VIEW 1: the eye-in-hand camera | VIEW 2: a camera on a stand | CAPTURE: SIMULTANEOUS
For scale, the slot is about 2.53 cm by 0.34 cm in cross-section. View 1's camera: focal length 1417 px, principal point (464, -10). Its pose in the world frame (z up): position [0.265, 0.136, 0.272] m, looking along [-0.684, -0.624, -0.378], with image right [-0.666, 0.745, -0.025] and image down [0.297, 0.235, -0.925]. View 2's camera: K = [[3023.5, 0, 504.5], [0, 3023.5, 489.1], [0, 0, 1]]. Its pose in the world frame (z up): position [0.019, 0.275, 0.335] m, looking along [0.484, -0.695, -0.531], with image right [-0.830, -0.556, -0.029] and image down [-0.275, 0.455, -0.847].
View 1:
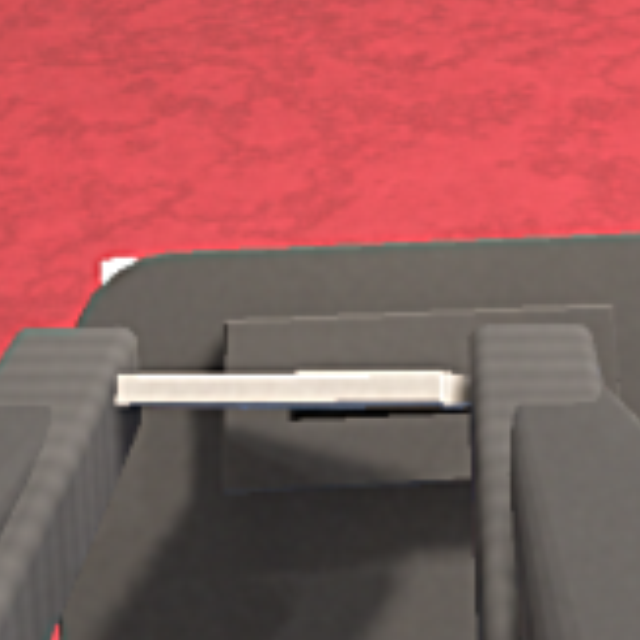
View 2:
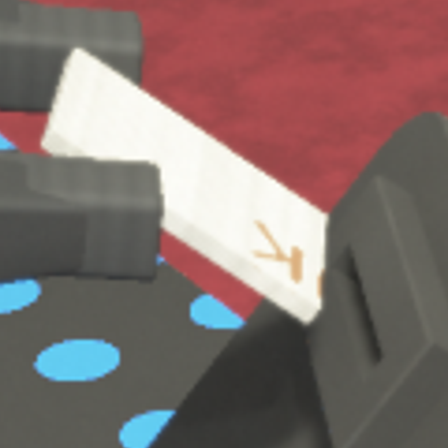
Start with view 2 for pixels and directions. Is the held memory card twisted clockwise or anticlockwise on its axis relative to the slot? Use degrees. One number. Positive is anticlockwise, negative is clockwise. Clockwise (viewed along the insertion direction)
-2
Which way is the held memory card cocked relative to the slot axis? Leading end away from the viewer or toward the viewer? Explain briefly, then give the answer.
If it were straight, the held memory card would be seen about 69° from end-on
It's seen about 78° from end-on
Its rear end leans 78 - 69 = 9° away from the viewer, so its leading end points toward the viewer
So: Toward
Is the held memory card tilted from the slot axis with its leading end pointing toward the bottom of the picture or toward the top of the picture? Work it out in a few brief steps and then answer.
Leading end at (318, 268)
30 mm back along its center line: (75, 105)
If it were straight, that would be at (76, 122)
The difference has a component of 14.7 px toward the top of the picture
At about 10.0 px/mm, that's 14.7 / 10.0 = 1.5 mm
Its rear end leans asin(1.5 / 30) = 3° that way, so its leading end points toward the bottom of the picture
So: Down
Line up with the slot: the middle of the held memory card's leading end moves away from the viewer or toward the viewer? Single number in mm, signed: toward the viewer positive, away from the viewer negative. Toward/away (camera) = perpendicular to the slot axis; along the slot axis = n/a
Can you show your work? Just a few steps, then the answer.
Leading end at (318, 268), slot at (355, 310)
Gap along the axis ≈ 4.2 mm
Pushed straight in, it lands at (350, 288)
Its miss has a component of 15.8 px away from the viewer
Scale that way ≈ 3.62 px/mm
Offset = 15.8 / 3.62 = 4.4 mm
So: 4.4
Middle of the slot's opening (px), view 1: (422, 396)
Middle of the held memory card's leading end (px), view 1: (370, 395)
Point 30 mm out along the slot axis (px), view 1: (415, 385)
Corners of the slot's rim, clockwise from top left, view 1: (288, 383), (553, 372), (555, 409), (288, 421)
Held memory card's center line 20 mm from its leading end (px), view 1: (316, 392)
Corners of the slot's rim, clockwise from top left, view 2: (349, 242), (383, 357), (362, 382), (330, 266)
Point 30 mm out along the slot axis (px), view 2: (113, 165)
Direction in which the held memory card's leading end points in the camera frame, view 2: [0.80, 0.53, 0.30]
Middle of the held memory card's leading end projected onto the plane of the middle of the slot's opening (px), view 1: (372, 397)
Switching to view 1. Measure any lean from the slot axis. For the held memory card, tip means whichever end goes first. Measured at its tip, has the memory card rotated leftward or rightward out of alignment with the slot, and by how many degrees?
Rightward, 9°
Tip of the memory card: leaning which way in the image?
Right
